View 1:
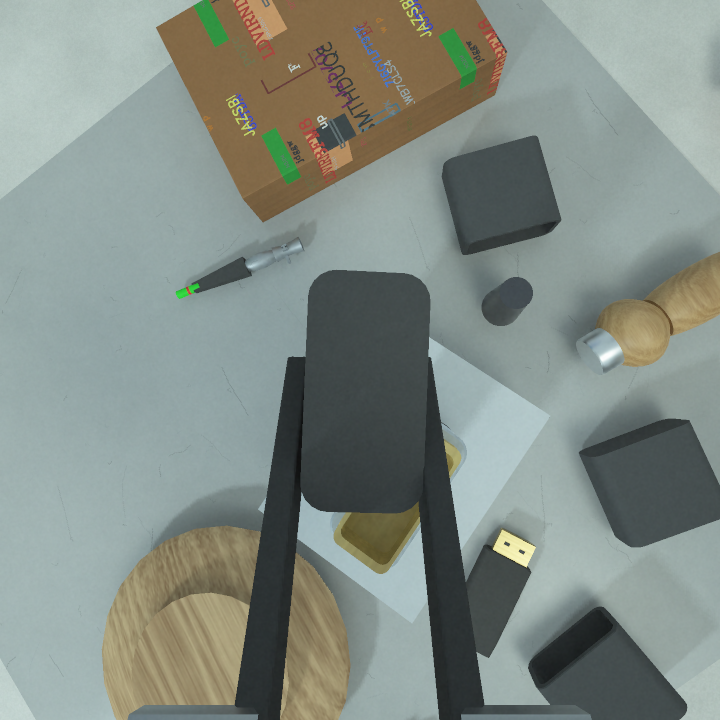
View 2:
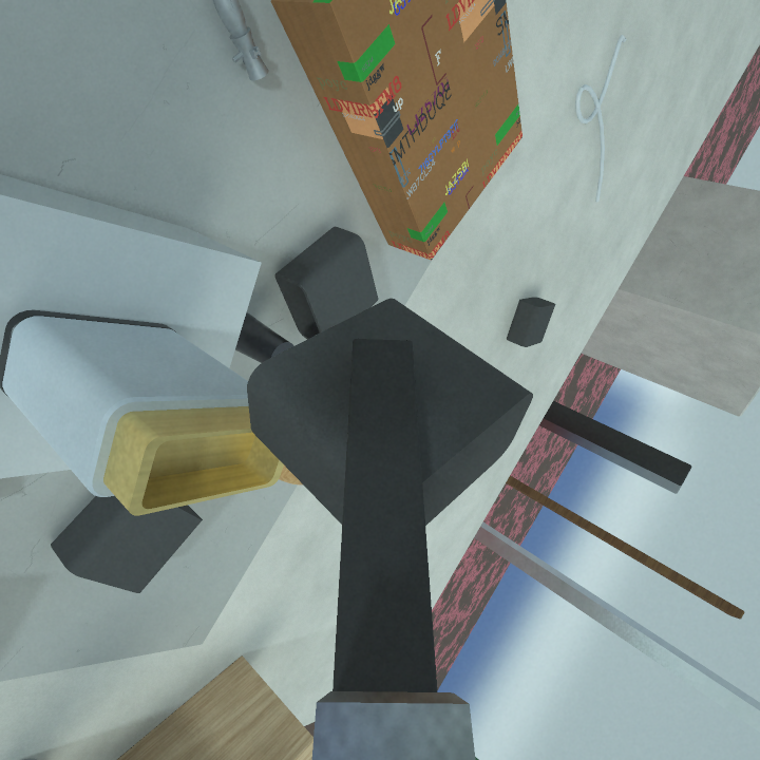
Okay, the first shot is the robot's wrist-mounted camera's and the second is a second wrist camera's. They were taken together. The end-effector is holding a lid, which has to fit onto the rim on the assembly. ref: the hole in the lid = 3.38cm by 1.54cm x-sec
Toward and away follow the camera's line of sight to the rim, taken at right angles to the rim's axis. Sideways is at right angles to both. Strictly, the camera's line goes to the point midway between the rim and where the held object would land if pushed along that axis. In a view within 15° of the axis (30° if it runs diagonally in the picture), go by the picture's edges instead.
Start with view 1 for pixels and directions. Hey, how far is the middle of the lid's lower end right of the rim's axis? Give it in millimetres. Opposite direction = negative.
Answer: -9

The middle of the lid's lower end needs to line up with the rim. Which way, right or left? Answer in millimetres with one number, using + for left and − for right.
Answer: -9

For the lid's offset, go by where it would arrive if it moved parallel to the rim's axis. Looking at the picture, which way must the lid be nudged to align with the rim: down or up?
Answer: Down

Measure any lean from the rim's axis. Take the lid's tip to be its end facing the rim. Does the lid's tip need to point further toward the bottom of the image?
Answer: Yes

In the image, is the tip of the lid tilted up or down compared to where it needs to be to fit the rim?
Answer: up

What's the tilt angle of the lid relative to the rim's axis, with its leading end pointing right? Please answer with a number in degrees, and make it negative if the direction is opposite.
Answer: -9.1

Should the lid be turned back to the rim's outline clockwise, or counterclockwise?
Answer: clockwise

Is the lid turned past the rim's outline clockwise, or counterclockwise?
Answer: counterclockwise

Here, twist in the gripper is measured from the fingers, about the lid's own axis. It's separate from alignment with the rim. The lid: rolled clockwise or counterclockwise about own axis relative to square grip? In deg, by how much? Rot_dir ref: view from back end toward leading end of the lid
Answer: 2.3° clockwise
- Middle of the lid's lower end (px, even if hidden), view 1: (355, 382)
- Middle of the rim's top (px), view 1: (396, 497)
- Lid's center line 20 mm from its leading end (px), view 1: (360, 386)
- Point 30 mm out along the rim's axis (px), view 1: (392, 536)
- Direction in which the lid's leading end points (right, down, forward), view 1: [-0.06, 0.01, 1.00]
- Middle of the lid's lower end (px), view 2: (328, 363)
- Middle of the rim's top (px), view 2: (223, 465)
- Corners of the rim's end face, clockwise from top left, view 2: (148, 437), (297, 424), (277, 485), (126, 518)
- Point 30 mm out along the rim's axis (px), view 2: (337, 562)
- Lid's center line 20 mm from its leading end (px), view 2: (400, 424)
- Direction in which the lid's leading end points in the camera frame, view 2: [-0.70, -0.56, 0.45]
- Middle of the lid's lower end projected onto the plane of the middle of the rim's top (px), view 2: (319, 359)
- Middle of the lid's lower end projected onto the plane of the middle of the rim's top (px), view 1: (356, 382)
